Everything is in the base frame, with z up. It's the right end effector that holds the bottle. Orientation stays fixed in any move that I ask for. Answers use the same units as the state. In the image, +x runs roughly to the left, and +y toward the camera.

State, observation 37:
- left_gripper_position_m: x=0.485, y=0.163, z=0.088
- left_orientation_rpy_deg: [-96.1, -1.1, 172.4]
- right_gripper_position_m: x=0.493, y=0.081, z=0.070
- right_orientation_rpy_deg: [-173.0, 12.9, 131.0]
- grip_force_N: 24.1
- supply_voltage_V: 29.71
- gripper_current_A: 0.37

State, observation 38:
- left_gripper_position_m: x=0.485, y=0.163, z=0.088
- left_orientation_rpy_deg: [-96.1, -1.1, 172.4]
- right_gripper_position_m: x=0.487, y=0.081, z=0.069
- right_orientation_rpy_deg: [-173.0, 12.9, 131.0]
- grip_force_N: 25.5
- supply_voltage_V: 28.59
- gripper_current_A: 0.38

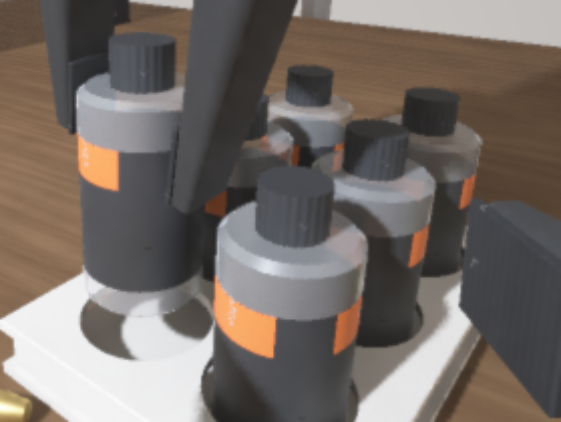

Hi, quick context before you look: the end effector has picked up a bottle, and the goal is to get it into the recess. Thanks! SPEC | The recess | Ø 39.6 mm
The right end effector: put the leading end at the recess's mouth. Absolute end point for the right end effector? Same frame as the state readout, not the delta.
x=0.486, y=0.082, z=0.059
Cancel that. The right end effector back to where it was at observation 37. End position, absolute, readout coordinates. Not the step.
x=0.493, y=0.081, z=0.070
